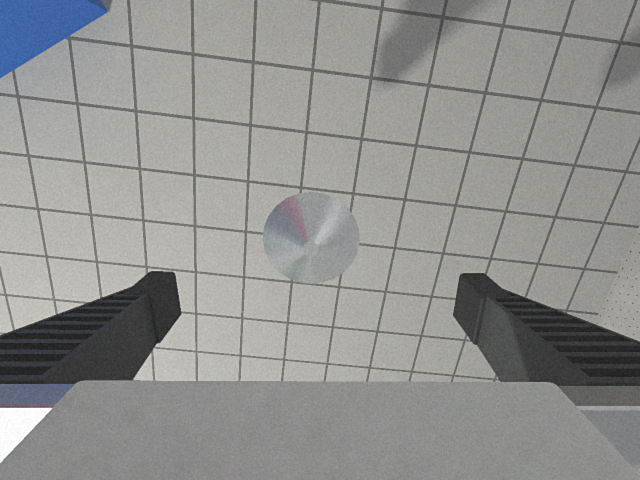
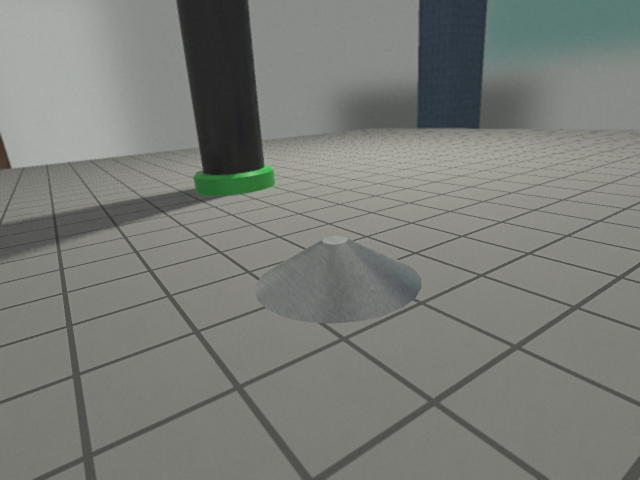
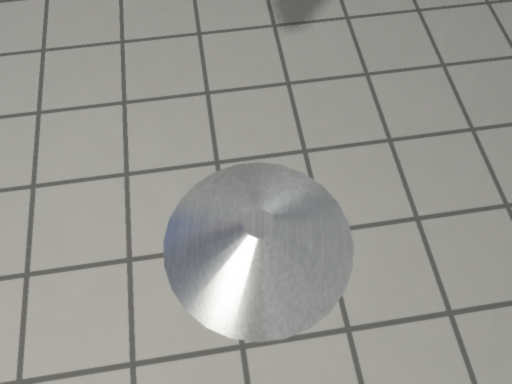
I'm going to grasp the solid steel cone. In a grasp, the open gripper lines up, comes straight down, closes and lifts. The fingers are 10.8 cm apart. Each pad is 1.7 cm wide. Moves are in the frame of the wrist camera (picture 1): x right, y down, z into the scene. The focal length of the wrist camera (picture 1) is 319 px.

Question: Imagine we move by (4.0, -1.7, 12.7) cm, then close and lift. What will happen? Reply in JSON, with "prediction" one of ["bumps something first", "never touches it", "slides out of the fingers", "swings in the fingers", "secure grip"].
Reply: {"prediction": "bumps something first"}

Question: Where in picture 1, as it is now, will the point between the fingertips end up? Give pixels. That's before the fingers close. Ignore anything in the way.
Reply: (370, 245)

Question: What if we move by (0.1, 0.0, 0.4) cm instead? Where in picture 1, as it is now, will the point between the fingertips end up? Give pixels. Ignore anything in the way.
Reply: (319, 291)

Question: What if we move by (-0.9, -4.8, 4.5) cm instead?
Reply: (301, 190)

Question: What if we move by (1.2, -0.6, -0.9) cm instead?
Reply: (351, 280)

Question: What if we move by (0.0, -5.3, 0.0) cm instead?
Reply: (317, 160)
